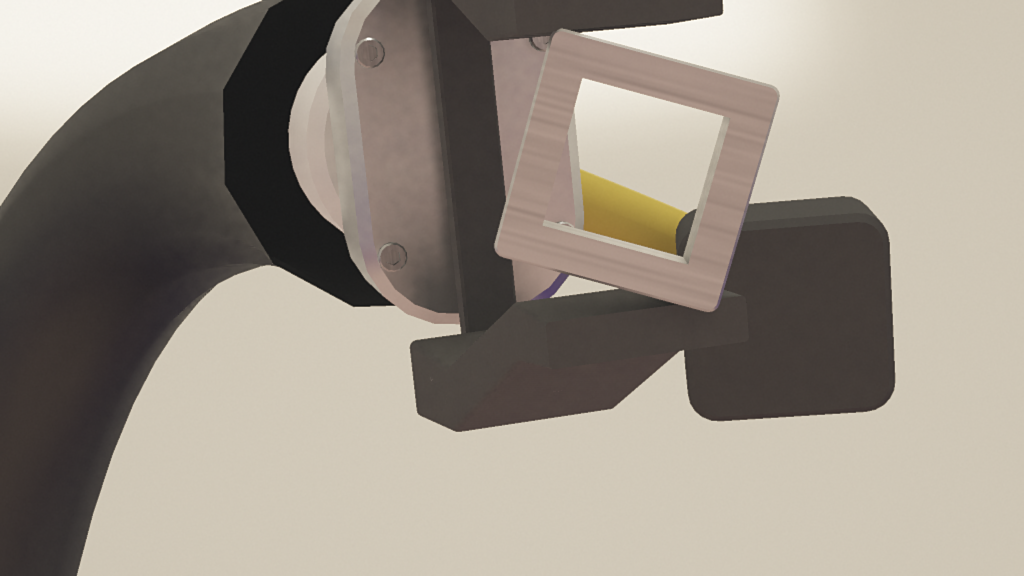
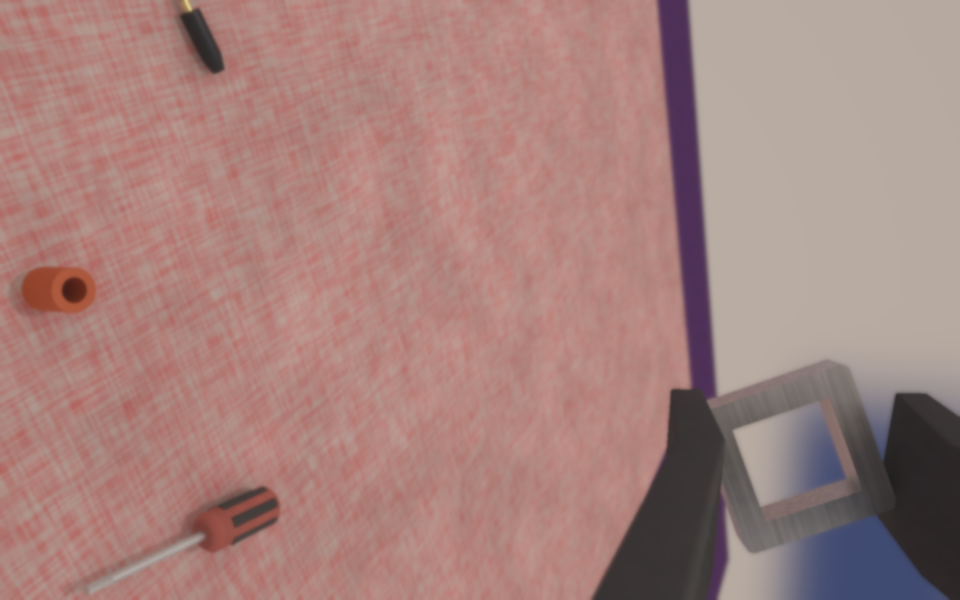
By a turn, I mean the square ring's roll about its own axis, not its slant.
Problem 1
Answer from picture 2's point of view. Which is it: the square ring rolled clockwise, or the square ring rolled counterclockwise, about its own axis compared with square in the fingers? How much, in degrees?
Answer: 21° counterclockwise

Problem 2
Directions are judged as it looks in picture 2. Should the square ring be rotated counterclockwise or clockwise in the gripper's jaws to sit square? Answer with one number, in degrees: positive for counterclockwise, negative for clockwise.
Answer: -21

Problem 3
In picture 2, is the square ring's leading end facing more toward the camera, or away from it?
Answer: Away

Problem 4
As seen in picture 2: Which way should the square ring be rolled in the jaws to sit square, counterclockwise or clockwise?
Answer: Clockwise

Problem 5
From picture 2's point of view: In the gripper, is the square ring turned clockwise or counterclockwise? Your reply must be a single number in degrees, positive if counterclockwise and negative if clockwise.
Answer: +21
